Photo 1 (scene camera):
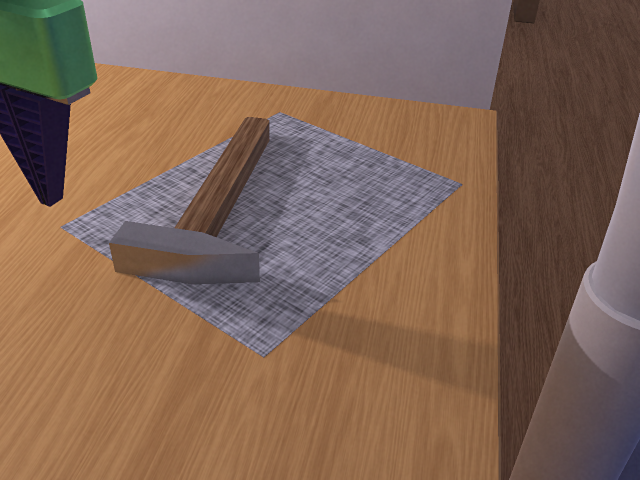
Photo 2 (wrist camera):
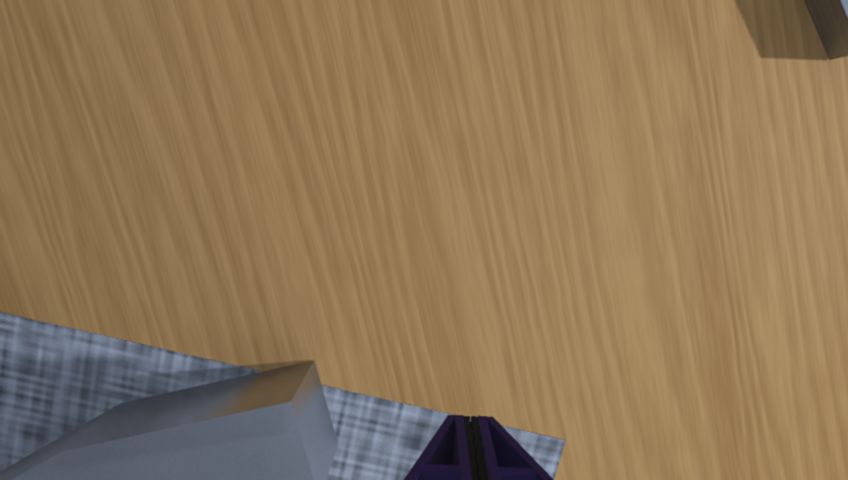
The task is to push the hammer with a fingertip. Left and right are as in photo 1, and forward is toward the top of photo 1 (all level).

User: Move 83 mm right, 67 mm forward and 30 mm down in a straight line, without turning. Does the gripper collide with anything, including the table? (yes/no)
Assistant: no
